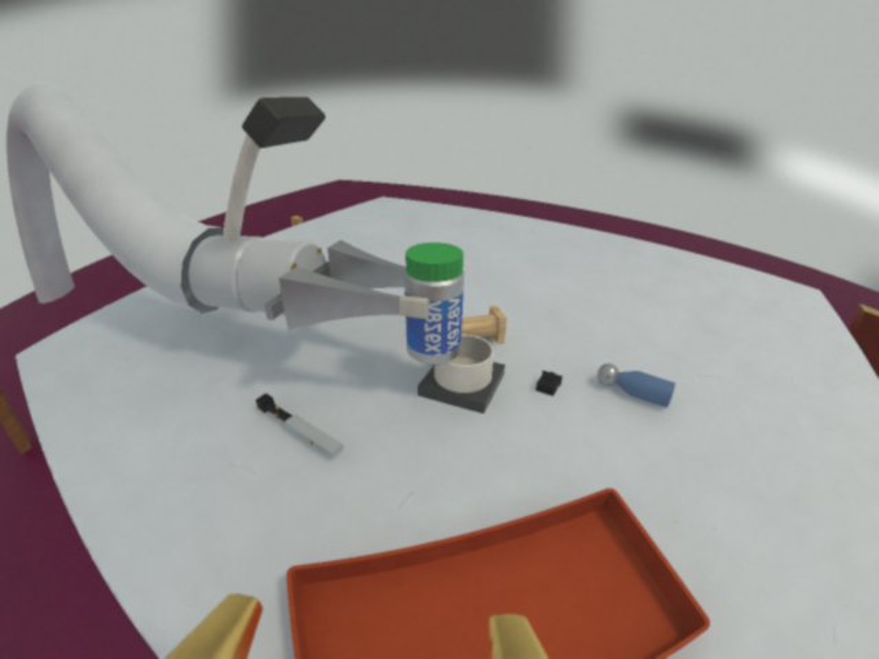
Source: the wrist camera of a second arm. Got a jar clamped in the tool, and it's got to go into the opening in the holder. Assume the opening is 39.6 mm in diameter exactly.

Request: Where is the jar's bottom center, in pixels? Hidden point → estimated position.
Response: (433, 349)

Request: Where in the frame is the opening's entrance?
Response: (464, 349)

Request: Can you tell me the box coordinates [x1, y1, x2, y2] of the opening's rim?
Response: [436, 335, 491, 365]

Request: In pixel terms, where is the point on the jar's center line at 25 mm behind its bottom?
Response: (433, 319)

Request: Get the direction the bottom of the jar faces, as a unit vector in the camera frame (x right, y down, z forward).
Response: [-0.02, 0.85, 0.53]

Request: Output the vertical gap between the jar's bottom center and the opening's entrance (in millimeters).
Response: 1.3

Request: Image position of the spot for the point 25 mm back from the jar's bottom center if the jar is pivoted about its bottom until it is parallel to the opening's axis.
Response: (433, 319)

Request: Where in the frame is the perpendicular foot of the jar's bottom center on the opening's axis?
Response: (464, 348)

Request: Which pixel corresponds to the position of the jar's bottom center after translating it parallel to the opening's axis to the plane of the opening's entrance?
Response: (433, 351)

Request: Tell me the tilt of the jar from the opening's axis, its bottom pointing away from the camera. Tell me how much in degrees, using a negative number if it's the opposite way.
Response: 2.7

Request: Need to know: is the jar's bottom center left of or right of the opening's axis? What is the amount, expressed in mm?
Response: 21.9 mm left

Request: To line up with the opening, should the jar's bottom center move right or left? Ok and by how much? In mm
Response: 21.9 mm right

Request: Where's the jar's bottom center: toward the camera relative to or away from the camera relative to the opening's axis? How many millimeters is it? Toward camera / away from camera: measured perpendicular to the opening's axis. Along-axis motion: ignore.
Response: 3.1 mm toward
